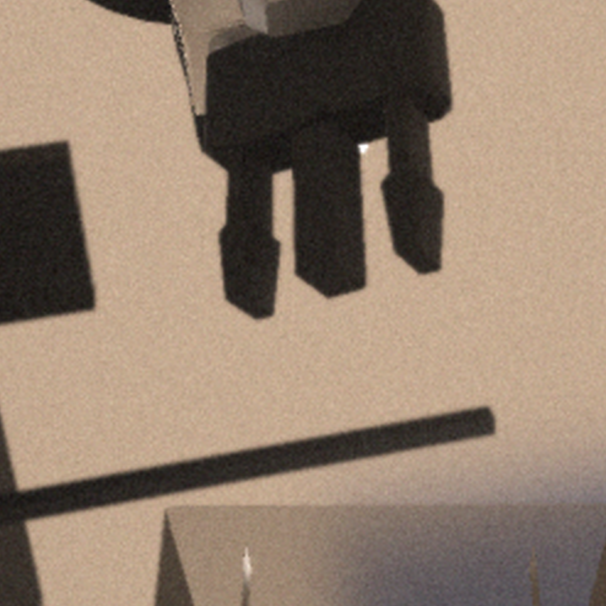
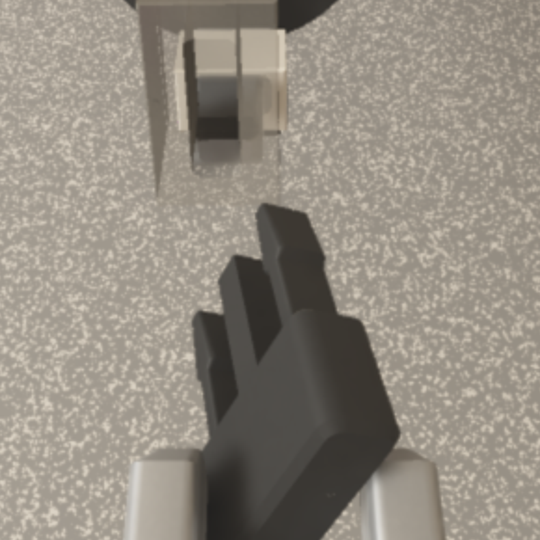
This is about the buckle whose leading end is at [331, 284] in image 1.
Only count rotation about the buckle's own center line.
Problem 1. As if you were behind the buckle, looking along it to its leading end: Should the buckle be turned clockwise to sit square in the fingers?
no

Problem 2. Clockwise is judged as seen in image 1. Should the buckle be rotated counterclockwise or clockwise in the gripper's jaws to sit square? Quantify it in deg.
clockwise, 27°
